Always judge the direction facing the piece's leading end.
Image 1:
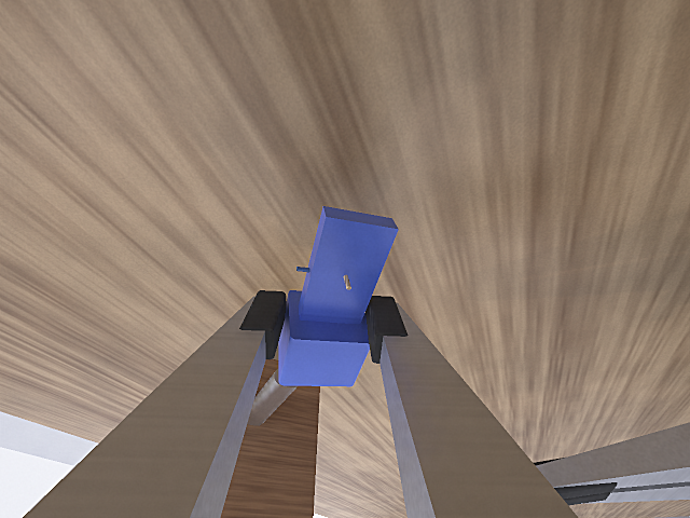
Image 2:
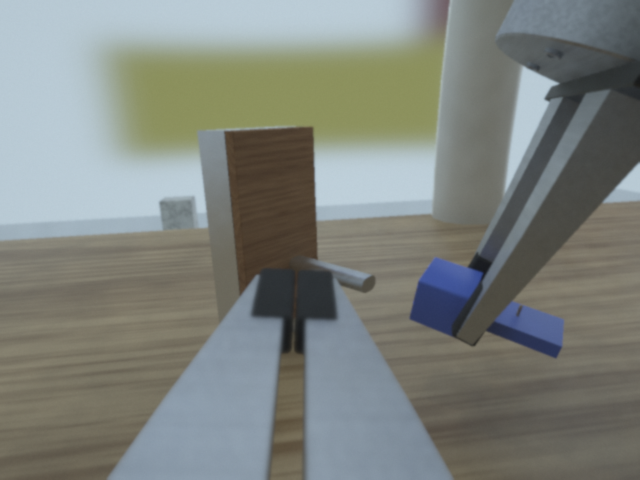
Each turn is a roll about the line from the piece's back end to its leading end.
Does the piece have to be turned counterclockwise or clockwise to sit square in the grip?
Counterclockwise
